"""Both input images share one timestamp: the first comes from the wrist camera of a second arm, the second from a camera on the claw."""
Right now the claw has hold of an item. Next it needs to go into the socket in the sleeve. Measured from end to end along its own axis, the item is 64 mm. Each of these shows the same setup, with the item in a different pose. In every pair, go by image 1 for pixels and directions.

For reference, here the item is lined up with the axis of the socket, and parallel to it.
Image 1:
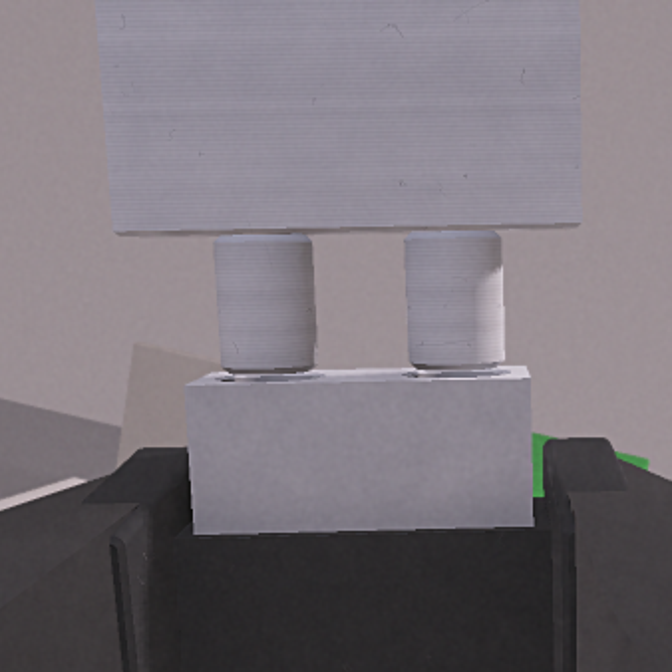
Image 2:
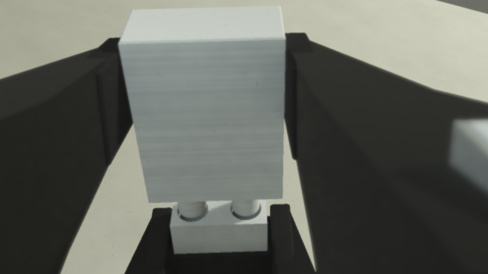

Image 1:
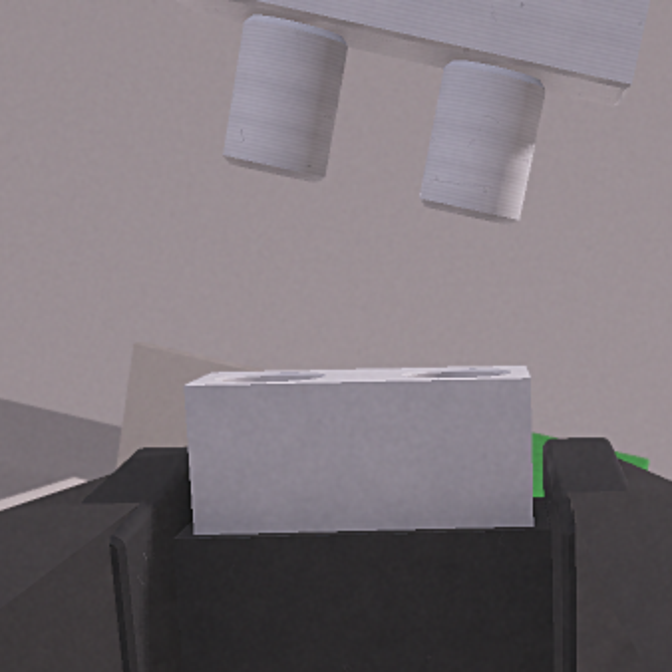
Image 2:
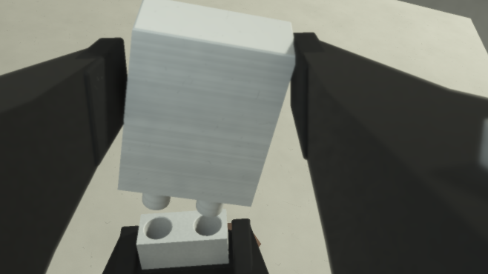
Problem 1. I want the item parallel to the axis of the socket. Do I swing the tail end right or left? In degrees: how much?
left, 12.9°
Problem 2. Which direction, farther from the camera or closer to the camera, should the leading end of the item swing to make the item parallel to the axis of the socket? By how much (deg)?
closer, 2.6°
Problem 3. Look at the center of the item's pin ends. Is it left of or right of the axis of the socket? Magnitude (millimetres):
right, 1.2 mm
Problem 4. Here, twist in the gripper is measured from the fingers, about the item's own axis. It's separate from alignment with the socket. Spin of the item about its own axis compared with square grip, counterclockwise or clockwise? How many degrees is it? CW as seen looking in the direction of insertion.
clockwise, 0.1°
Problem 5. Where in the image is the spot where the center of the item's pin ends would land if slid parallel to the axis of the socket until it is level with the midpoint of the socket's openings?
[378, 379]

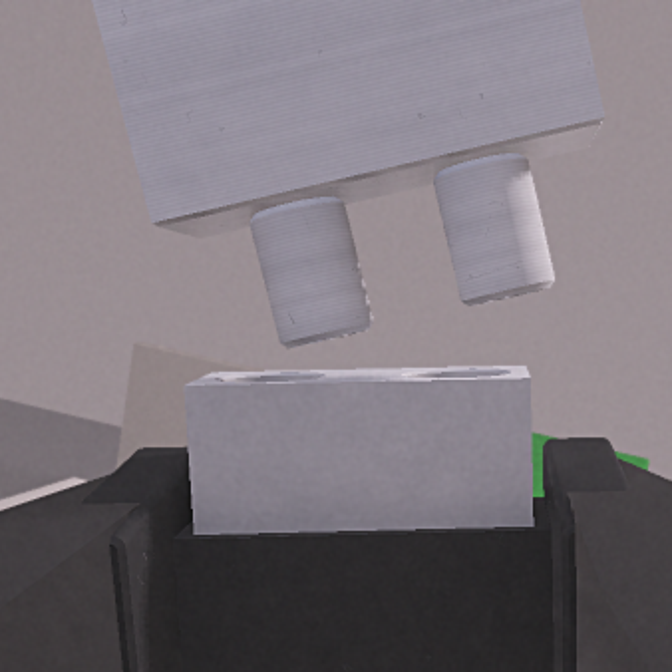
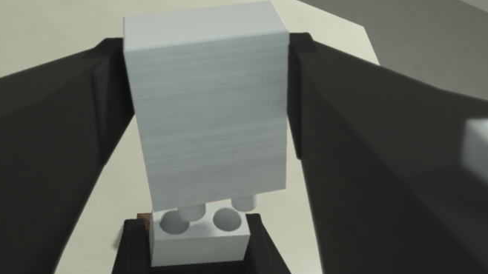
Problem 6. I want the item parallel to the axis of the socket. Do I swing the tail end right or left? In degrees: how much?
right, 11.6°
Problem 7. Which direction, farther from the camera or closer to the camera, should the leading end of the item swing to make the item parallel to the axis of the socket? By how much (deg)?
farther, 3.8°
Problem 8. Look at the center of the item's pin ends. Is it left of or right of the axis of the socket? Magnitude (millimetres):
right, 5.0 mm
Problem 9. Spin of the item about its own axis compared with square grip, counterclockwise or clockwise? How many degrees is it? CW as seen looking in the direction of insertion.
counterclockwise, 11.1°
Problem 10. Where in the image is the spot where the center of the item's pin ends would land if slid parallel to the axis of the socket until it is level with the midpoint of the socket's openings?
[420, 373]
